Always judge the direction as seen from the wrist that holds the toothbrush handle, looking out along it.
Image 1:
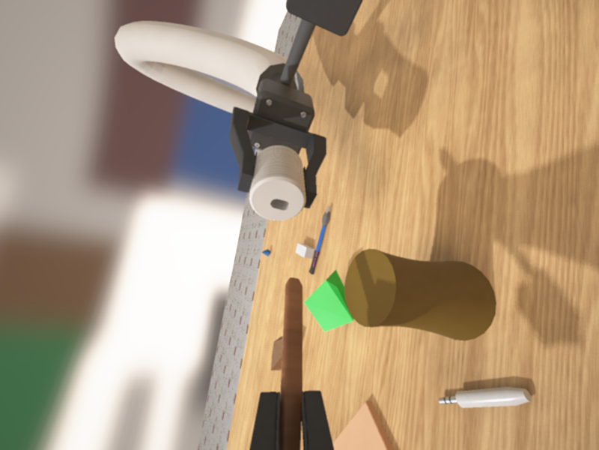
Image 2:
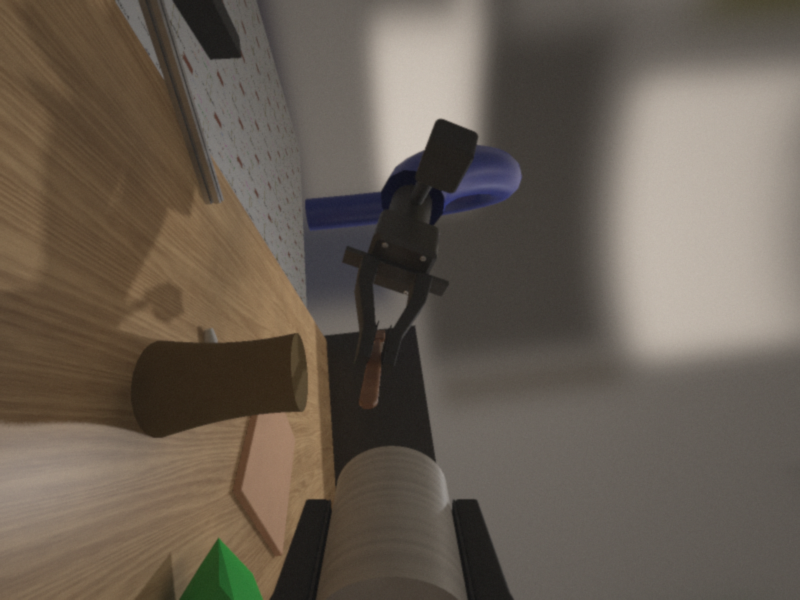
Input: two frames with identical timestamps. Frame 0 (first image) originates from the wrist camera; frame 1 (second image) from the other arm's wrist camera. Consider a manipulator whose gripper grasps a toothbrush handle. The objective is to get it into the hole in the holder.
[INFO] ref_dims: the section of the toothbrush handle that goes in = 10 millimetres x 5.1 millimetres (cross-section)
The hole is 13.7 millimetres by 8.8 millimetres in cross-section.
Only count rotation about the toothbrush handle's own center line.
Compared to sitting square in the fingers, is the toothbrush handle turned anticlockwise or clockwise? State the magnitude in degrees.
20° clockwise
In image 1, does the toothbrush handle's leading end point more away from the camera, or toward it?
away
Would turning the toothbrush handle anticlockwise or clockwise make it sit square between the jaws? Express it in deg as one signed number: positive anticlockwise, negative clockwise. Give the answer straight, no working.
+20
